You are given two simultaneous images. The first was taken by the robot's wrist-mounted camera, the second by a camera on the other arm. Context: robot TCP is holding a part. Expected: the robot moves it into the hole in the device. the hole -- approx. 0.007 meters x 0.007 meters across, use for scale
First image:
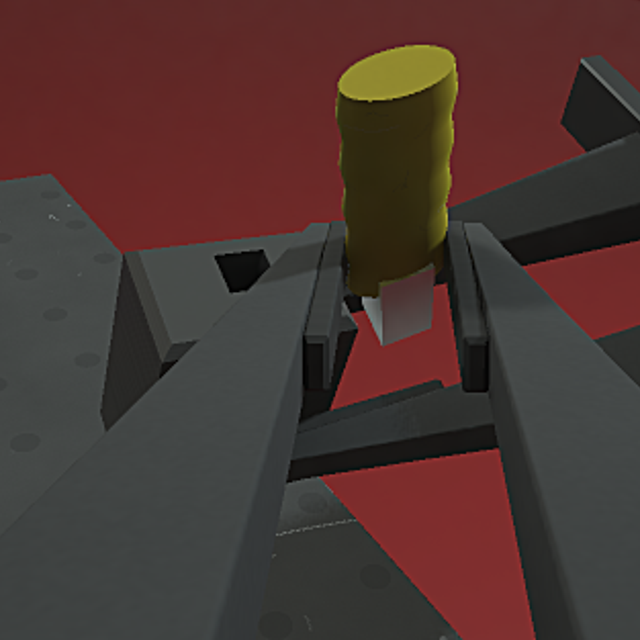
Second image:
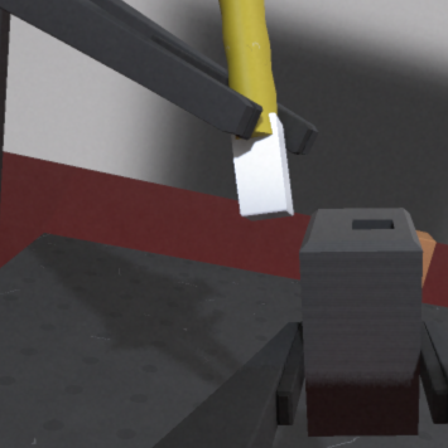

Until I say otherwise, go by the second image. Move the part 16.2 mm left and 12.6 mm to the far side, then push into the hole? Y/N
No. That move goes the wrong way. Tilt the part's back end 5 degrees right and 20 degrees to the near side, pivoting on its tip. Move the part 16.2 mm right and 12.6 mm to the far side. Then guide it straight in.
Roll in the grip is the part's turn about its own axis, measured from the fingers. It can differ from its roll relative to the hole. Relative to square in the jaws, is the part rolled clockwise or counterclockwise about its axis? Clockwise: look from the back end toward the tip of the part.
counterclockwise
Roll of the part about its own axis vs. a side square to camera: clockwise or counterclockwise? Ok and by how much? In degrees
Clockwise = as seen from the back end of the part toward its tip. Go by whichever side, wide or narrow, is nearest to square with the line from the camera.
10 degrees clockwise
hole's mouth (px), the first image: [247, 270]
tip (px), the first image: [396, 317]
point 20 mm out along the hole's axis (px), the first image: [276, 150]
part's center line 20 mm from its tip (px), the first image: [396, 222]
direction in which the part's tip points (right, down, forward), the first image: [0.01, 0.64, 0.77]
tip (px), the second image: [268, 216]
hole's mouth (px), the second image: [372, 224]
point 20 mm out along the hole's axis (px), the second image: [372, 100]
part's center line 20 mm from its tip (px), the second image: [251, 79]
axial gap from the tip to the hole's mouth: 4.7 mm
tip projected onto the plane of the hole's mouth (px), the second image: [270, 247]
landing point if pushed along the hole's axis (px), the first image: [386, 342]
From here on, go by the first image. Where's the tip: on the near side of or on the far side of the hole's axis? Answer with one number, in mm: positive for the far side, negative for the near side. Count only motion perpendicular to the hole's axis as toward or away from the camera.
-5.0
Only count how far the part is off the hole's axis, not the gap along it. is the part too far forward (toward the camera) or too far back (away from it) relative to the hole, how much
too far forward, 5.0 mm
